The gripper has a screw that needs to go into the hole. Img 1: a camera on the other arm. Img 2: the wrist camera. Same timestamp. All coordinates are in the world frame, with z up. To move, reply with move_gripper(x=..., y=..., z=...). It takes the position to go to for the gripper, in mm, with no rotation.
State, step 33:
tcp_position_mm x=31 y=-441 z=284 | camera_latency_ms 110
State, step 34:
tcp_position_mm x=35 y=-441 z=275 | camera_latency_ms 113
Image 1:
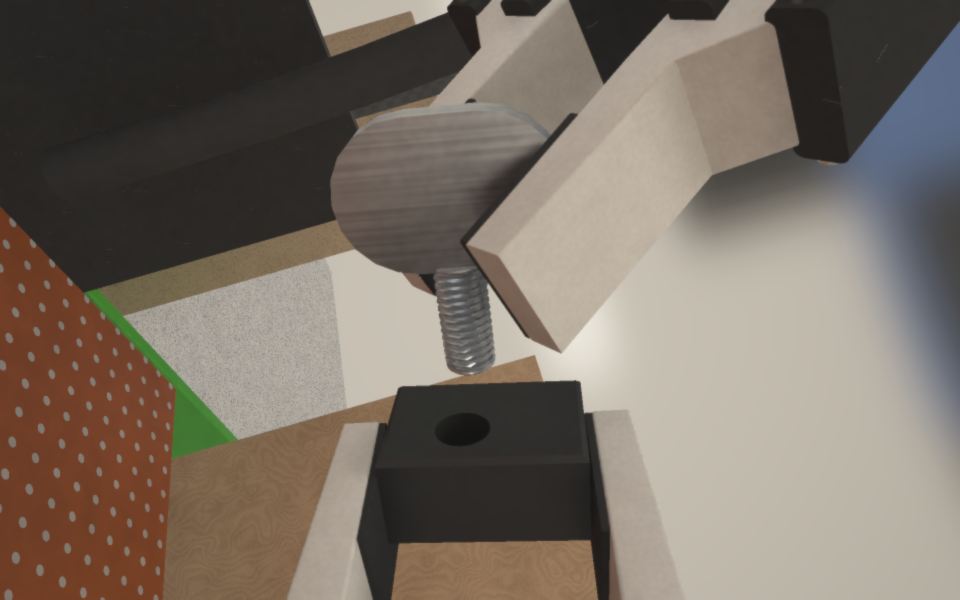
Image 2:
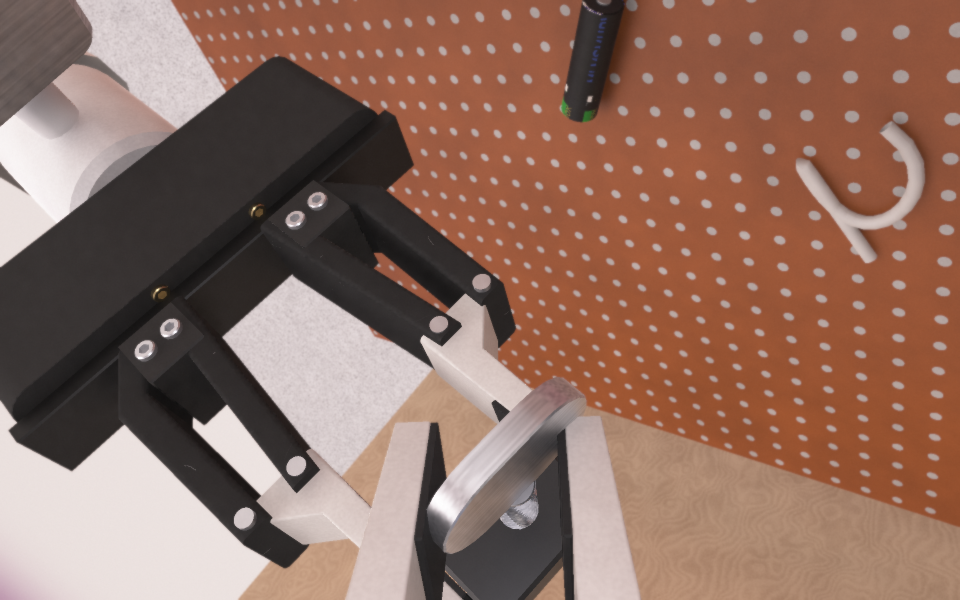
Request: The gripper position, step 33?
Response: x=31 y=-441 z=284
